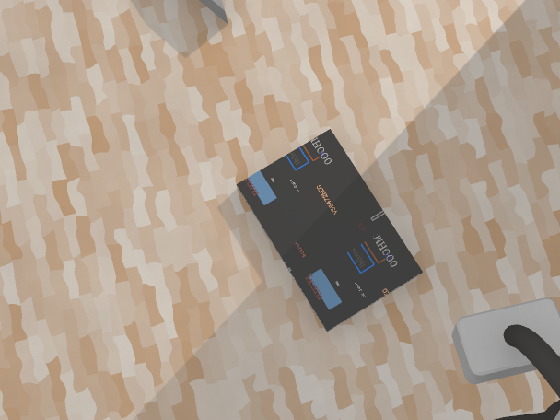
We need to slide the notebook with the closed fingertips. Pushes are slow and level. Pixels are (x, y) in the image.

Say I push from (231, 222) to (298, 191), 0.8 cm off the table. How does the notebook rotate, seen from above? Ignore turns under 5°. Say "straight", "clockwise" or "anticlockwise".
clockwise

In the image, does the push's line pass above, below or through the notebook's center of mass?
Above it

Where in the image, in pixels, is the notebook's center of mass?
(328, 229)

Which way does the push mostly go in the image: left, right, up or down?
right
